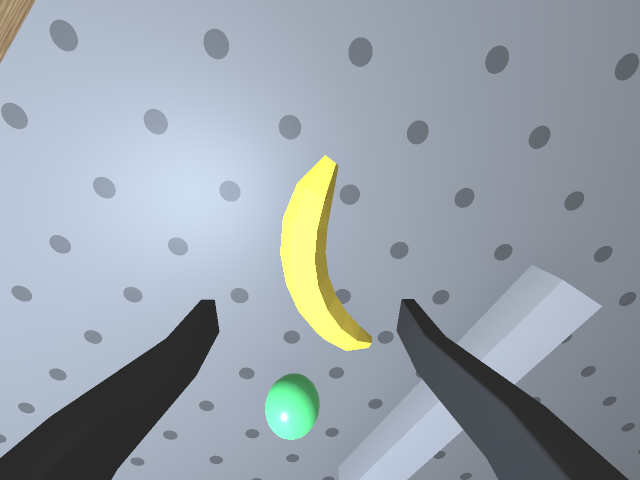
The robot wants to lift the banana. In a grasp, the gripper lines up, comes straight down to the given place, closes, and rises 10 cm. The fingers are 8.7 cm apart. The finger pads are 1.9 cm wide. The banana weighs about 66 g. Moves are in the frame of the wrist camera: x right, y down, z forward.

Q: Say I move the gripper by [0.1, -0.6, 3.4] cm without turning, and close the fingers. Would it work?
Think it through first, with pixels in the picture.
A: Open fingertips: [242, 288] and [382, 288]
Their height above the table: 2.9 cm
Way in: clear.
Between the pads: nothing. They close 0.3 cm short of it.
Answer: No

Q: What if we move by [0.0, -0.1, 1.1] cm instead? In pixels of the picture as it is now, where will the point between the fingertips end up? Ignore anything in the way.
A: [310, 307]

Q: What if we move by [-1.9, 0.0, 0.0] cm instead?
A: [270, 316]

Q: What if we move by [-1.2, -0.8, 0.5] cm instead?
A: [286, 296]

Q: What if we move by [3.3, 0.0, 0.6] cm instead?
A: [374, 312]

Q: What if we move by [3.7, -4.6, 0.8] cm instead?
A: [382, 222]

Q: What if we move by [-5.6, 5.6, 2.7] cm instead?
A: [216, 395]

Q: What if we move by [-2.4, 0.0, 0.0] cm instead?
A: [259, 316]

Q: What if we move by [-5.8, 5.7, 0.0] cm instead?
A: [189, 435]
